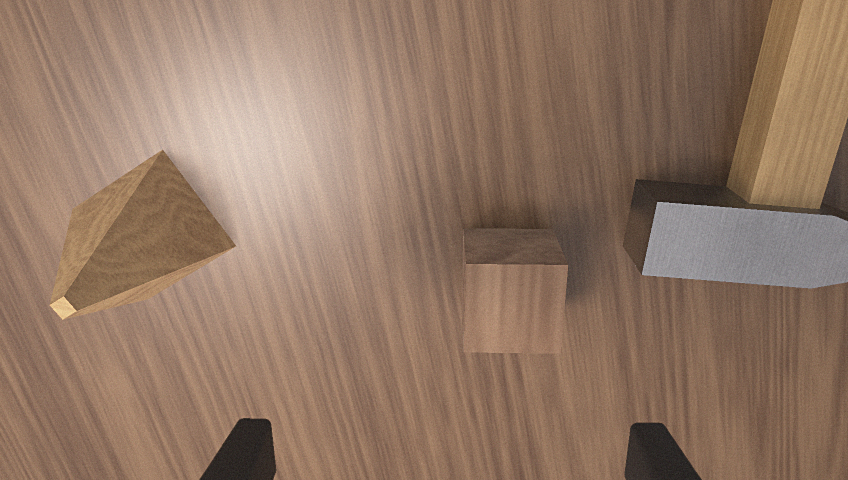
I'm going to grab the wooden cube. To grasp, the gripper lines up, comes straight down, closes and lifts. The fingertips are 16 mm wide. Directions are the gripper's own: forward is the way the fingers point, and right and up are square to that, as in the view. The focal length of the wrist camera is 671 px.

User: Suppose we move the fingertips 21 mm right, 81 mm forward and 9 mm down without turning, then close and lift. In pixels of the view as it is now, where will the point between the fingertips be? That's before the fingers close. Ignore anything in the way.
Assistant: [508, 318]

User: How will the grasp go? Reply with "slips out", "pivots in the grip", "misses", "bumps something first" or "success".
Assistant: success

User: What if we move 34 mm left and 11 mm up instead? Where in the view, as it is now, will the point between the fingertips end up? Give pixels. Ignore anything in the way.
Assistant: [298, 409]

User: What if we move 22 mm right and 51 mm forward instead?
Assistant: [519, 339]
